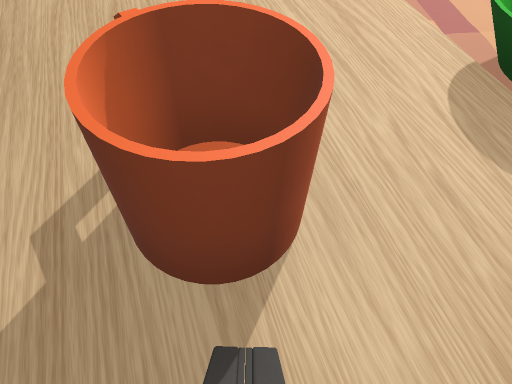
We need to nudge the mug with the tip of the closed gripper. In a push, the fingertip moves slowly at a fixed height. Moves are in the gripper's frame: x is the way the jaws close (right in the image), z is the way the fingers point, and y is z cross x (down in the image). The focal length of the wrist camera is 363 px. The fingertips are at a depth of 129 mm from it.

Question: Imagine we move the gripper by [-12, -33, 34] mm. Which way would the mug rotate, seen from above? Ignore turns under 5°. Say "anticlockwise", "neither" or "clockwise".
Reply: neither

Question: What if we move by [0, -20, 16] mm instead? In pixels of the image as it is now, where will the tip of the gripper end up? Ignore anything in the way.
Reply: [247, 288]
